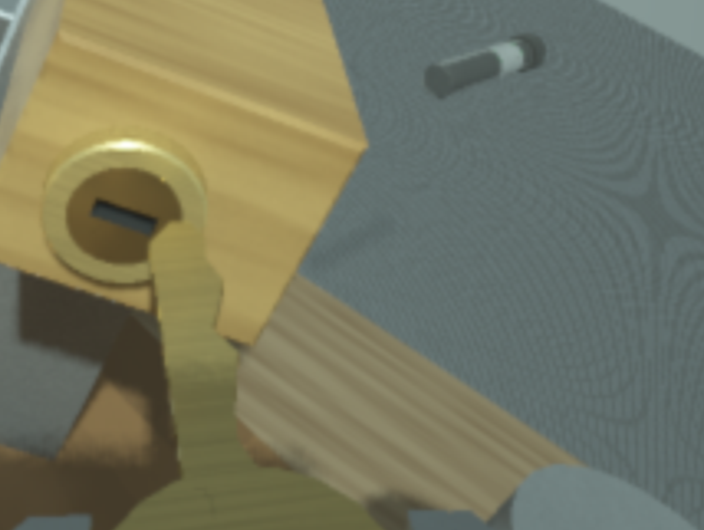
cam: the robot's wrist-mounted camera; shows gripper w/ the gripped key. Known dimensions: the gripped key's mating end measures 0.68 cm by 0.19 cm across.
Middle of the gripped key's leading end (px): (179, 229)
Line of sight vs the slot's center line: 36 degrees
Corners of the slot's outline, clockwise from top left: (97, 197), (159, 218), (150, 235), (88, 214)
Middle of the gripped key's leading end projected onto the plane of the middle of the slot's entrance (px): (179, 200)
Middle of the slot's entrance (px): (124, 216)
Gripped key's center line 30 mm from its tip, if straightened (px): (183, 462)
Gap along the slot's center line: 5.1 mm
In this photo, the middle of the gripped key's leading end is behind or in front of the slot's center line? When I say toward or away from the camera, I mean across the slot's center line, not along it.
In front
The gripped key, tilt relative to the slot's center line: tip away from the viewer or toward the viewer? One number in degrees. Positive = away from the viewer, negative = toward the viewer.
-1
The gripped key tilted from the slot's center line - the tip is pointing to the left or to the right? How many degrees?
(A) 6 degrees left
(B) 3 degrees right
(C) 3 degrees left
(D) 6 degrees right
A
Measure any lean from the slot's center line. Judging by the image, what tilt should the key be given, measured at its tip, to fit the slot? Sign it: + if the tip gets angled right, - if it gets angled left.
6°
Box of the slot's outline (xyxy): [88, 197, 159, 235]
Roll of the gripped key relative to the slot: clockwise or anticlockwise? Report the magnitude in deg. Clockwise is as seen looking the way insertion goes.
Anticlockwise, 24 degrees
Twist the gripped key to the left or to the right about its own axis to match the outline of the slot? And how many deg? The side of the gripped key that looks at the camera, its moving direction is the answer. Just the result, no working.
Right, 24 degrees
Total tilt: 6 degrees
